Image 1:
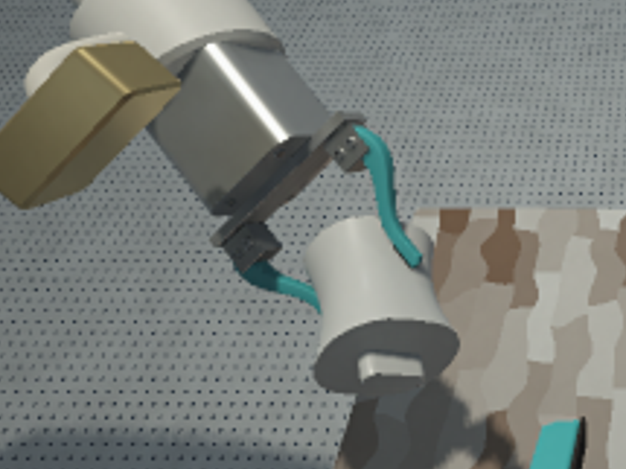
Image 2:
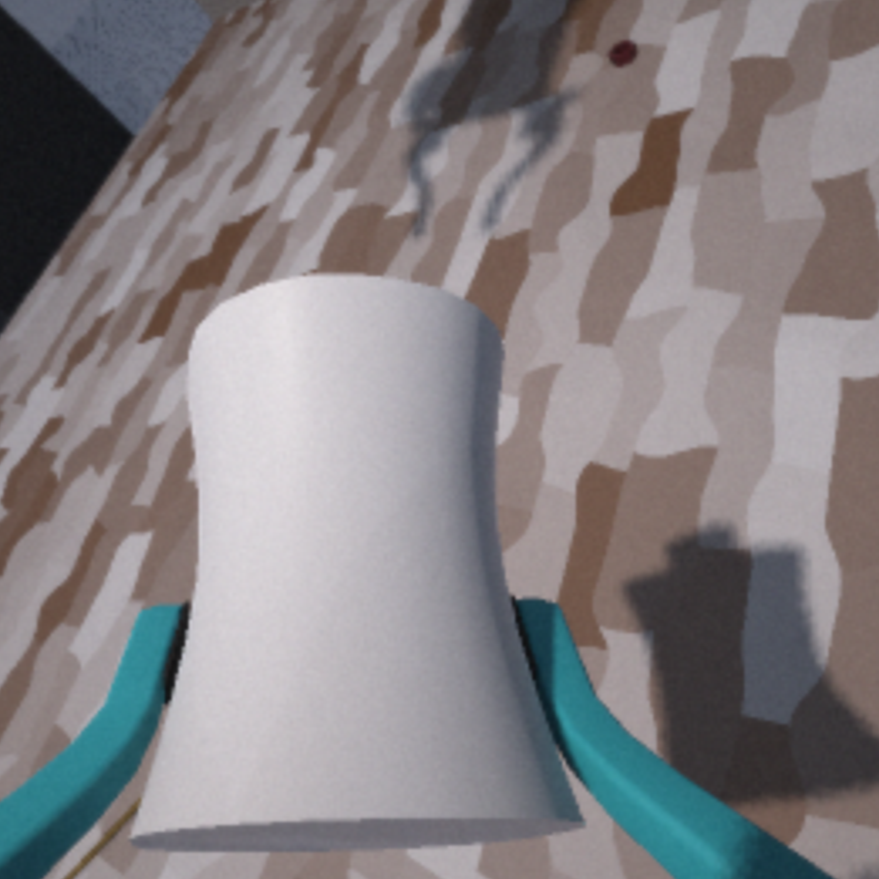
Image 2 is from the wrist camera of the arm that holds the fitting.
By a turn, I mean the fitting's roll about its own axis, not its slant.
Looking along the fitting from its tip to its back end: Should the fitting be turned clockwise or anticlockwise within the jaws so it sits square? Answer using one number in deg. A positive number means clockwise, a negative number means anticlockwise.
+10.9
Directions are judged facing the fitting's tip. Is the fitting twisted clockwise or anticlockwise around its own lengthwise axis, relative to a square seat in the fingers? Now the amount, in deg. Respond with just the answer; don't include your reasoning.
Anticlockwise, 10.9°
